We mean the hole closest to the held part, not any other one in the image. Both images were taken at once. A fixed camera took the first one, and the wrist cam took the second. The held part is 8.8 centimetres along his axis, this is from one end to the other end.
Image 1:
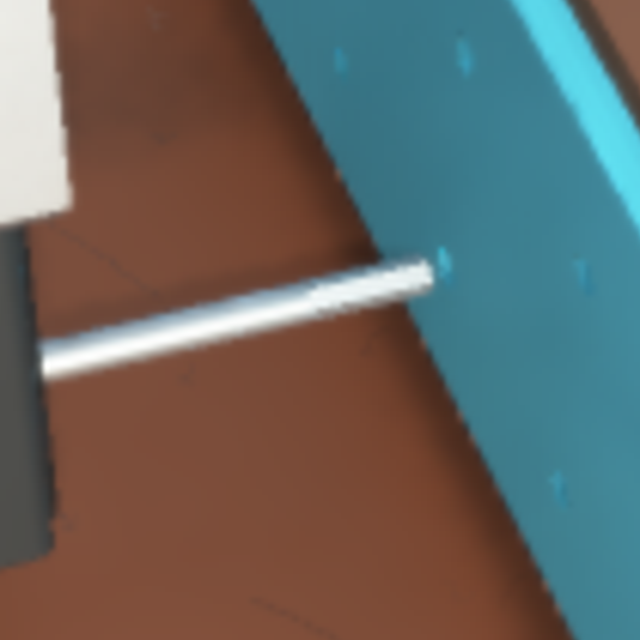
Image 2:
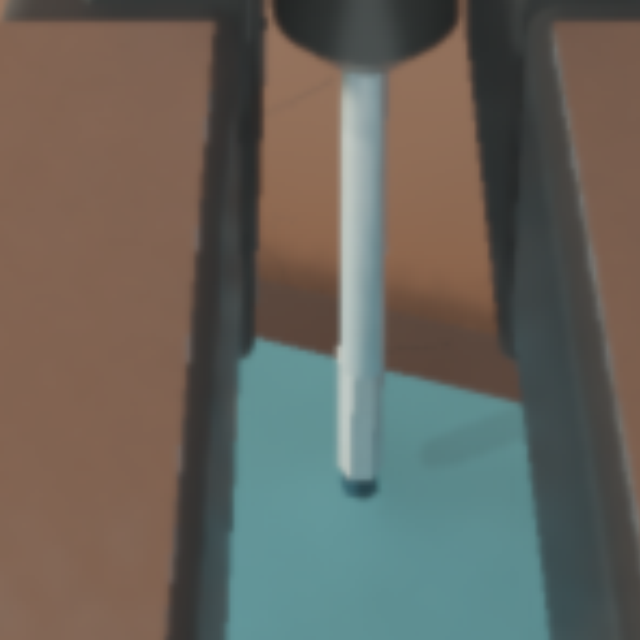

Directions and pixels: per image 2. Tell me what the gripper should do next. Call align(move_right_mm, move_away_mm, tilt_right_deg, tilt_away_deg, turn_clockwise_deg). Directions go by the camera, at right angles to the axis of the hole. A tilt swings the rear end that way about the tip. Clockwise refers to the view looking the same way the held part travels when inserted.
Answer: align(0.0, 0.0, 0, 0, 19)
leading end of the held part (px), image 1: (427, 273)
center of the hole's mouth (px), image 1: (446, 268)
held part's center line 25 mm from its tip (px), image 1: (119, 344)
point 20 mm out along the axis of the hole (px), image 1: (202, 325)
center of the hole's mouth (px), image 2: (361, 483)
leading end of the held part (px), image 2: (361, 467)
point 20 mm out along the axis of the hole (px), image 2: (363, 270)
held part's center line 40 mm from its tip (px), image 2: (366, 13)
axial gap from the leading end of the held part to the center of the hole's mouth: 0.2 cm
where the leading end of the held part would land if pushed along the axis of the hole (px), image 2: (361, 483)
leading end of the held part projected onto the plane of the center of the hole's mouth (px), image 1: (446, 268)
